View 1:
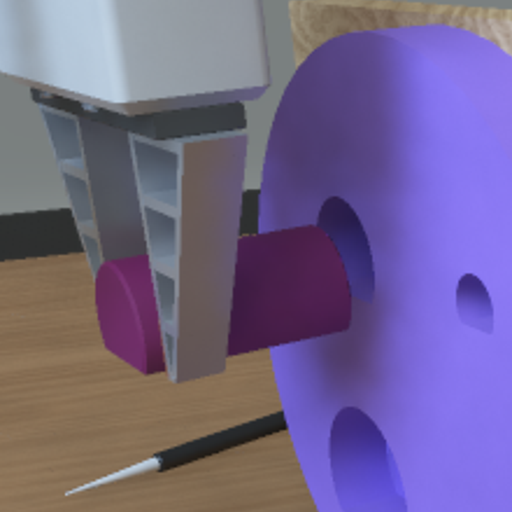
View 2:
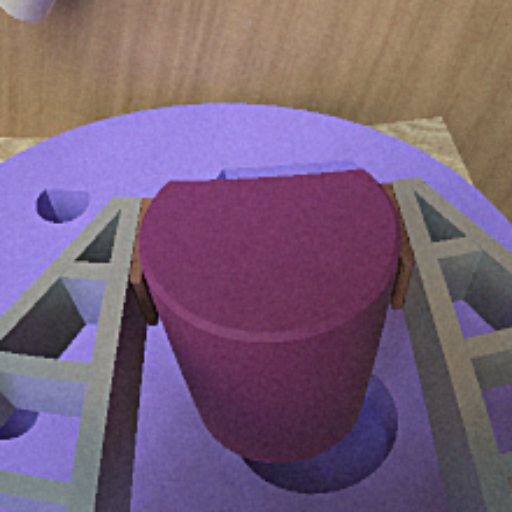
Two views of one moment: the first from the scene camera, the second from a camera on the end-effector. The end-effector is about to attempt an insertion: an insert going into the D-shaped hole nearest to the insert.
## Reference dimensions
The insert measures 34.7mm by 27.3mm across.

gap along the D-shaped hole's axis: 10.5 mm
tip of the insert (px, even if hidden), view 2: (279, 391)
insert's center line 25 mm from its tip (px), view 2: (276, 341)
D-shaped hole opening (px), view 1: (344, 258)
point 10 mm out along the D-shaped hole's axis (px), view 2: (316, 407)
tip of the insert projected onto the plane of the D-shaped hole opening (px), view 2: (281, 407)
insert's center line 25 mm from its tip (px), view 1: (242, 302)
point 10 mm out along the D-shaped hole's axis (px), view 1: (313, 264)
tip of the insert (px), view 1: (324, 285)
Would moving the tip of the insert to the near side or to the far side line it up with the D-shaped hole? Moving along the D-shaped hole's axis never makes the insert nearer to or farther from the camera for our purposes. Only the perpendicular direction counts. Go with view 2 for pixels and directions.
near side
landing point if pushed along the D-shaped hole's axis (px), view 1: (357, 278)
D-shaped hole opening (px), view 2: (315, 421)
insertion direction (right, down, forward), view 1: [0.81, -0.23, 0.54]
